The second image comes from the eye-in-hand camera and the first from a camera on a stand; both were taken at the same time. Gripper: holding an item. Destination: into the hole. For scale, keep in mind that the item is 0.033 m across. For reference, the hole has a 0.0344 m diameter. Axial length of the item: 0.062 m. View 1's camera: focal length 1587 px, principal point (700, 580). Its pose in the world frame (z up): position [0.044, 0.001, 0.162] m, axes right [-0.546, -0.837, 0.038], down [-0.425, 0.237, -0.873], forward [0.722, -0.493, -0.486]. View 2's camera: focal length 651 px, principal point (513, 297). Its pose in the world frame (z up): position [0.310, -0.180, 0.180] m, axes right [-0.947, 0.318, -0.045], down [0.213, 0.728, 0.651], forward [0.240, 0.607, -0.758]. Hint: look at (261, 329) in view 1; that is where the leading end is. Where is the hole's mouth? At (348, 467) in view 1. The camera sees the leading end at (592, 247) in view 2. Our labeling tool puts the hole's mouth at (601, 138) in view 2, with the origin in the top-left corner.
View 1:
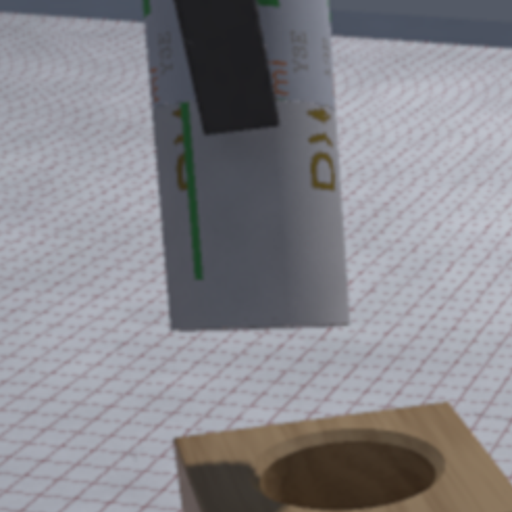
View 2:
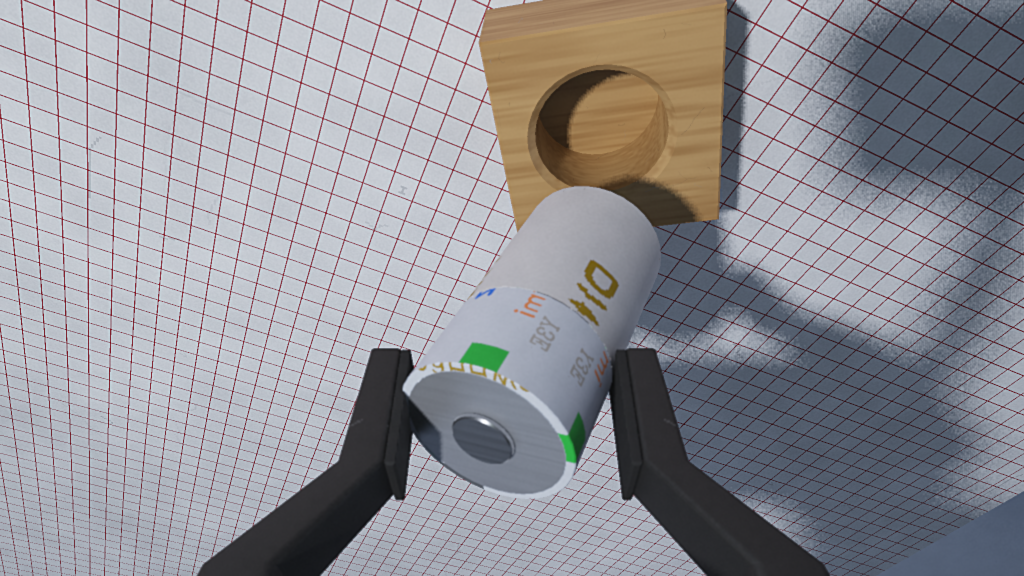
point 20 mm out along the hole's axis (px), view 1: (341, 372)
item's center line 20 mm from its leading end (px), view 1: (253, 220)
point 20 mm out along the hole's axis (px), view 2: (606, 178)
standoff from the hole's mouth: 28.6 mm
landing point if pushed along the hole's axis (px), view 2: (587, 185)
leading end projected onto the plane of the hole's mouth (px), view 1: (275, 467)
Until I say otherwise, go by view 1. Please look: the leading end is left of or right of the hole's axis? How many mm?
14.0 mm left
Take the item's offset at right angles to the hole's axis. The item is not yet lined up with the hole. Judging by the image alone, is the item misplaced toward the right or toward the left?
Toward the left
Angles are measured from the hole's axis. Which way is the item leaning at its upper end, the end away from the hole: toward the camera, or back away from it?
Back away from it
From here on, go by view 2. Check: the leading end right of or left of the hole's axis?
left
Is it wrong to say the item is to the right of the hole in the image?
Yes
